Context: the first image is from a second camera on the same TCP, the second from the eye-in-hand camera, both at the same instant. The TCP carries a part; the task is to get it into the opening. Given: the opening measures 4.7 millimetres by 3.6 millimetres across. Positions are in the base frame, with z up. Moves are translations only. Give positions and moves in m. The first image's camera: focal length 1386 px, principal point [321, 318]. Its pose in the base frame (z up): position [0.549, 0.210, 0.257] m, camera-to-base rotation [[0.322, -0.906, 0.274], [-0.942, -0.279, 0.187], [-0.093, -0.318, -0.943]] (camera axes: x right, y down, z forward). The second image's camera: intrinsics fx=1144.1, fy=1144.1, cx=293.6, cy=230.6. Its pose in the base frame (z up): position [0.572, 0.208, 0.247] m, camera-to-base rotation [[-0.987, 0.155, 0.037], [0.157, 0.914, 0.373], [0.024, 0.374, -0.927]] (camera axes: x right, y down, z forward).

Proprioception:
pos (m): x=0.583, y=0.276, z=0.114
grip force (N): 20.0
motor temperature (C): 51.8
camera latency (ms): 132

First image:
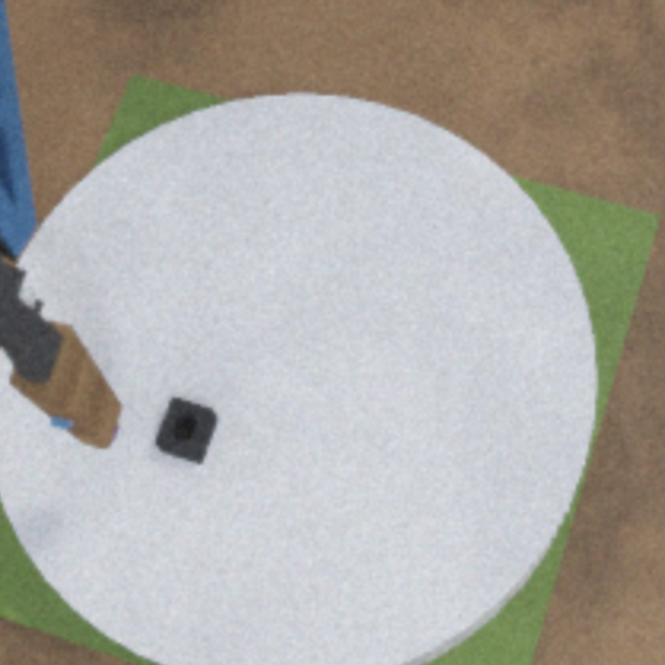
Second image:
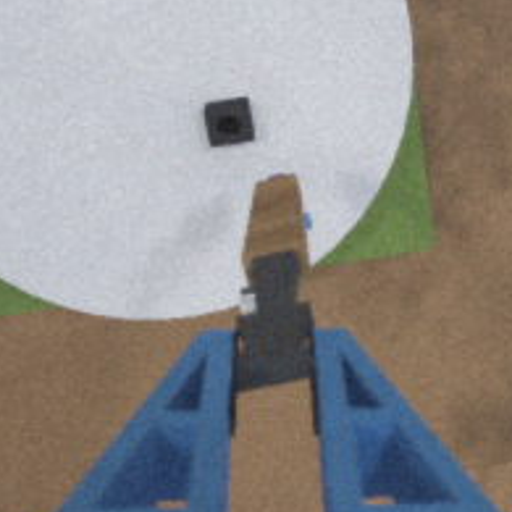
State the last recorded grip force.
20.0 N
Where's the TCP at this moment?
x=0.583, y=0.276, z=0.114
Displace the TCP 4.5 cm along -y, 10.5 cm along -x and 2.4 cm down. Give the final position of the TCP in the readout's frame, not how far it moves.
x=0.478, y=0.231, z=0.090
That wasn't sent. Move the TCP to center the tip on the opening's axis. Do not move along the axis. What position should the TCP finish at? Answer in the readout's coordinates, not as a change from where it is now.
x=0.592, y=0.273, z=0.114
